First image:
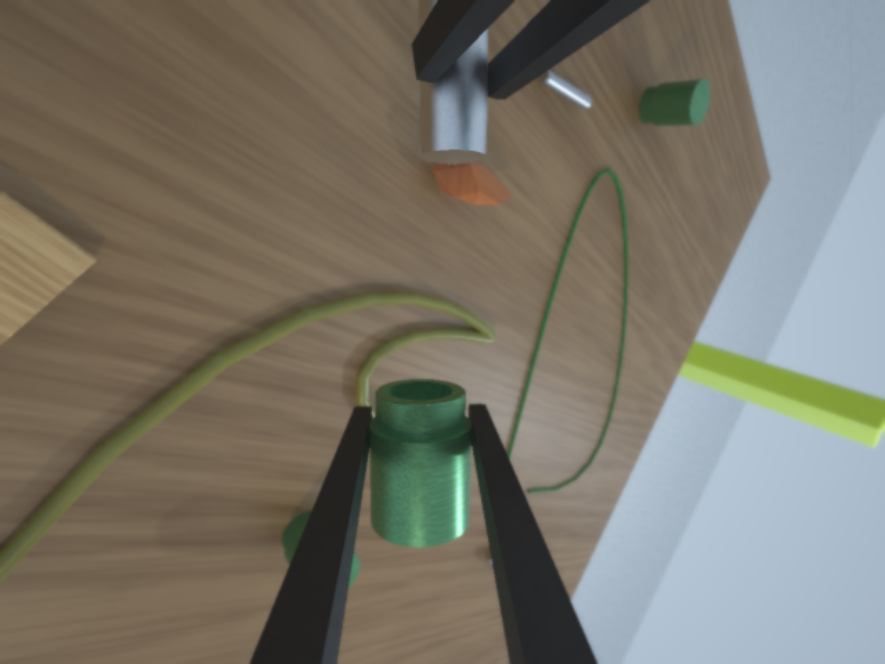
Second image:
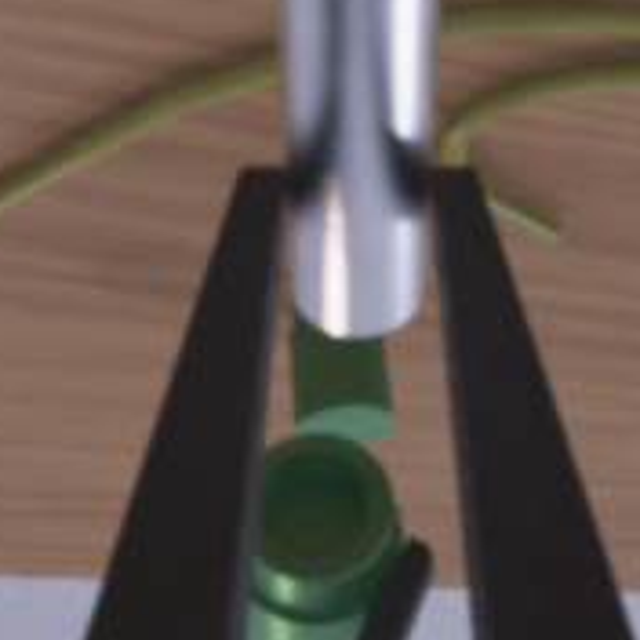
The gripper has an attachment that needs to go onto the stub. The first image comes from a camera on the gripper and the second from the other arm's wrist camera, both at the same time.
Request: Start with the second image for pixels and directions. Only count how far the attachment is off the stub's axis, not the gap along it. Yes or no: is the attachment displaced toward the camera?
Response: No

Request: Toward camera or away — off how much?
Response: 5.7 mm away from the camera.

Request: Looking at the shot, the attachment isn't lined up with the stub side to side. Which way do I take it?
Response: Right
